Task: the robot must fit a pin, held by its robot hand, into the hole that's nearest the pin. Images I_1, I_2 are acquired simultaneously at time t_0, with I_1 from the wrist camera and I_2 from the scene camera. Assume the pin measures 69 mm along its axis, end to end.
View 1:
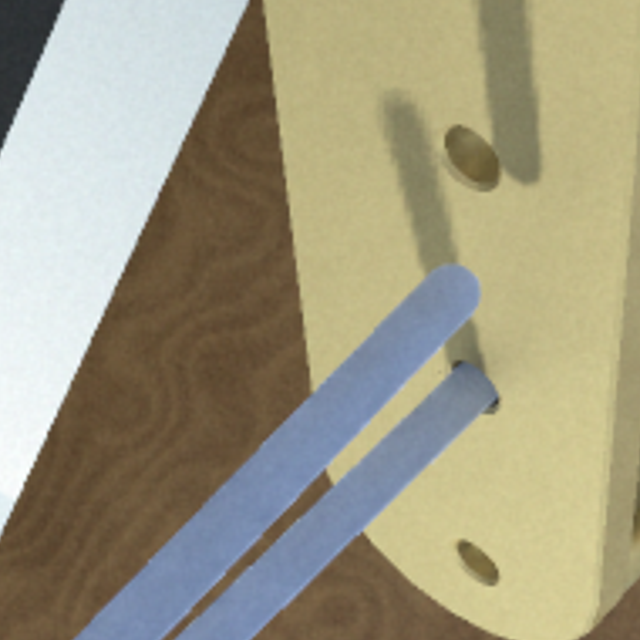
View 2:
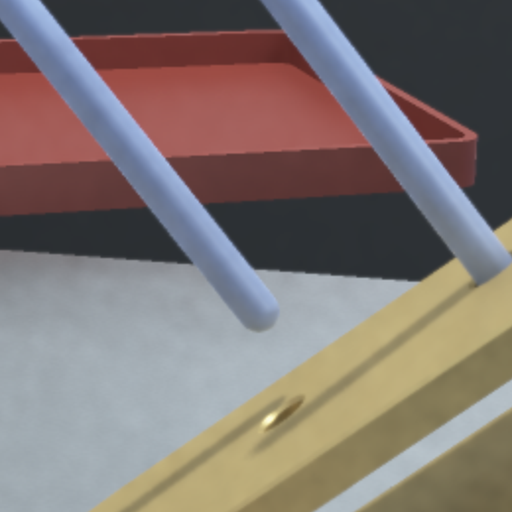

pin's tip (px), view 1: [467, 275]
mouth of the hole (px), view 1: [468, 158]
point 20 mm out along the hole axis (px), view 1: [273, 341]
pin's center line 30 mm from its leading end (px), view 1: [187, 567]
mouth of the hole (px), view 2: [281, 413]
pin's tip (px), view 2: [271, 327]
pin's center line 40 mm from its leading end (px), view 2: [14, 3]
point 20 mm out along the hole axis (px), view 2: [154, 249]
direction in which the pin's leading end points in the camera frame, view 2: [0.62, 0.78, 0.04]
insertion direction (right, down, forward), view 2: [0.60, 0.79, 0.10]
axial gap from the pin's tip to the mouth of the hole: 0.0064 m
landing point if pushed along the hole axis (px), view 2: [310, 378]
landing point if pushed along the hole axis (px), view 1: [528, 218]
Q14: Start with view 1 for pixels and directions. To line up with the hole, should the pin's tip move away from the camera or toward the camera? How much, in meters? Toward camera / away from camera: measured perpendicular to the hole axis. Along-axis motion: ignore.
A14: away, 0.0003 m
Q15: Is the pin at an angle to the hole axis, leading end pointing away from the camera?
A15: yes
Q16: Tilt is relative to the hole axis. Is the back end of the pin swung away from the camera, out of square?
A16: No
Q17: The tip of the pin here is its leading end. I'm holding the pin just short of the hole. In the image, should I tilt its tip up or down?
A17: Down
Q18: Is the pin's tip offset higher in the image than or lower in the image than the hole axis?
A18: lower
